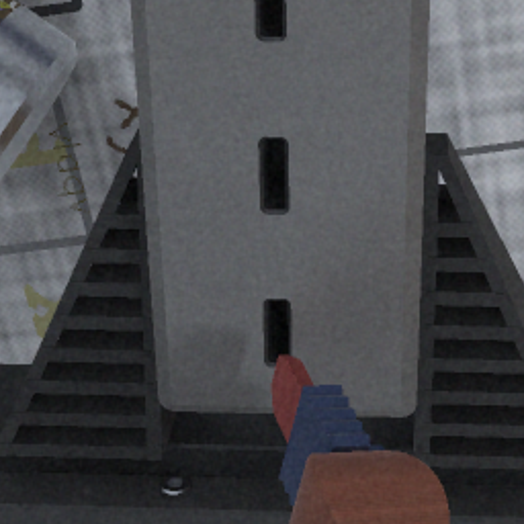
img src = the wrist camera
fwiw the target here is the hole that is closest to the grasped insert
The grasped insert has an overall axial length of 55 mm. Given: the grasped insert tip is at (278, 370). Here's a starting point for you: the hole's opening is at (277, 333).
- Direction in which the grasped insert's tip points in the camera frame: [-0.36, -0.59, 0.73]
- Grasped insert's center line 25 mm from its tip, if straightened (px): (257, 469)
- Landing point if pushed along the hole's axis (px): (284, 344)
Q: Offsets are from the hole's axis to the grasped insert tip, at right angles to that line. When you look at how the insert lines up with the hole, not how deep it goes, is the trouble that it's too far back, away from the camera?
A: Yes
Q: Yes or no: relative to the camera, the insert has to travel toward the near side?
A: Yes
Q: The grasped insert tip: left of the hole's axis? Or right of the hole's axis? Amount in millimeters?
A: Right, 1.2 mm
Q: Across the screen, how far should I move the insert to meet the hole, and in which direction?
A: 1.2 mm to the left
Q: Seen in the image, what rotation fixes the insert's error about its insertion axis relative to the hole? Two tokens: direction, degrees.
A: anticlockwise 12
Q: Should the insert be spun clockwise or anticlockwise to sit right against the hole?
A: anticlockwise
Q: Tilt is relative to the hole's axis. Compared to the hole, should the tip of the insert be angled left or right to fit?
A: Right.
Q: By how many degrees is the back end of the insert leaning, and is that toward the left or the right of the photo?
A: 24°, toward the right.
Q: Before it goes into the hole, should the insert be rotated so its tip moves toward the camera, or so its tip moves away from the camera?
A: It should be rotated so its tip moves away from the camera.
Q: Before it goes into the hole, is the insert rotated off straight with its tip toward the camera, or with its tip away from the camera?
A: It's rotated with its tip toward the camera.
